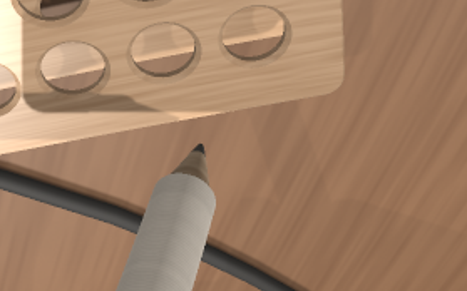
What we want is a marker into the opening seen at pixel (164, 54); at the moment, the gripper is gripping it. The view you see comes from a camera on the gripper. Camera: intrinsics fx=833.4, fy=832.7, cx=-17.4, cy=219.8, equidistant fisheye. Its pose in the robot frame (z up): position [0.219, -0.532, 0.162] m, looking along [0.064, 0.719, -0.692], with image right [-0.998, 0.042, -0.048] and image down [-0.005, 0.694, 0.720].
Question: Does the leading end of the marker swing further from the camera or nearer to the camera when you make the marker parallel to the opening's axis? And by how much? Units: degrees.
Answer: Nearer, 7 degrees
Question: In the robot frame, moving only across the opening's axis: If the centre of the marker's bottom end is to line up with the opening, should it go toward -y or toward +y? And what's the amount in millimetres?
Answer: -y, 14.8 mm
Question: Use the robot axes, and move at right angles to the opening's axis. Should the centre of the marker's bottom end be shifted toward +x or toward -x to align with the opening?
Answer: +x
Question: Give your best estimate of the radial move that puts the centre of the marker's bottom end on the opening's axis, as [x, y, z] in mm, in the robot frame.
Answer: [7.4, -14.8, 0.0]
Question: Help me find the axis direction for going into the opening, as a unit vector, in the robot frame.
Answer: [0.00, 0.00, -1.00]
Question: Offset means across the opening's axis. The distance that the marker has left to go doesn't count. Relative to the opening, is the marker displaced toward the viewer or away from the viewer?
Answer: Away from the viewer
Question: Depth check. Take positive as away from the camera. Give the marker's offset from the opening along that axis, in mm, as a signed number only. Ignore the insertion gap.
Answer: +16.3
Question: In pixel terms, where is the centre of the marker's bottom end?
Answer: [200, 145]
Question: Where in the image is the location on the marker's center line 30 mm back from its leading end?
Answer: [164, 259]
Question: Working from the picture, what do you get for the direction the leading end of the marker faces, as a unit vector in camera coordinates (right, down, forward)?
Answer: [0.37, -0.66, 0.65]
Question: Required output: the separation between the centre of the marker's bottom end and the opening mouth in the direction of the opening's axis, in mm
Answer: 7.8 mm
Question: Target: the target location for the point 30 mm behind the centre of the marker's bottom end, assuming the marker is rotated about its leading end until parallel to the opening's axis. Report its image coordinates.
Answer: [225, 270]
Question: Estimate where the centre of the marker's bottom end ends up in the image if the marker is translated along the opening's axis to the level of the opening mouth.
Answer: [195, 119]
